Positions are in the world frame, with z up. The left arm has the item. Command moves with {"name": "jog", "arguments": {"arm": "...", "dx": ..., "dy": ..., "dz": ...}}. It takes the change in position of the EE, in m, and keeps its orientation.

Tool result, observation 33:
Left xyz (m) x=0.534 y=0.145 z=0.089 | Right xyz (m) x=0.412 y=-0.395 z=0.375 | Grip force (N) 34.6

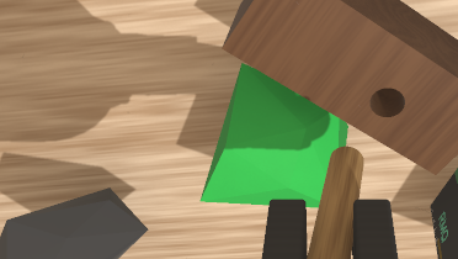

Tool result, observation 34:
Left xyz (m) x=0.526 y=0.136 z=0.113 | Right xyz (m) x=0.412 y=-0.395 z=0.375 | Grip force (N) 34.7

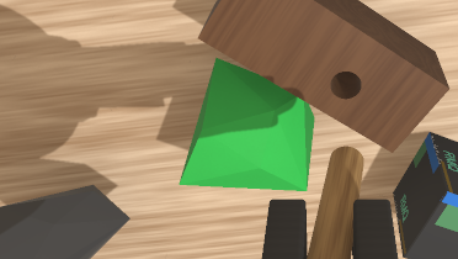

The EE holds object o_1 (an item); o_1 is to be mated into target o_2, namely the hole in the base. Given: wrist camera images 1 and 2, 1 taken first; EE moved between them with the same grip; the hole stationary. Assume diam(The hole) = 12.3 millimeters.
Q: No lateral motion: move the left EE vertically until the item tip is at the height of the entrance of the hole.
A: {"name": "jog", "arguments": {"arm": "left", "dx": 0.000, "dy": 0.000, "dz": -0.042}}
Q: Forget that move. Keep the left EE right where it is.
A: {"name": "jog", "arguments": {"arm": "left", "dx": 0.000, "dy": 0.000, "dz": 0.000}}
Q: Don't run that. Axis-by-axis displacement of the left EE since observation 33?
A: x=-0.008 y=-0.009 z=0.024
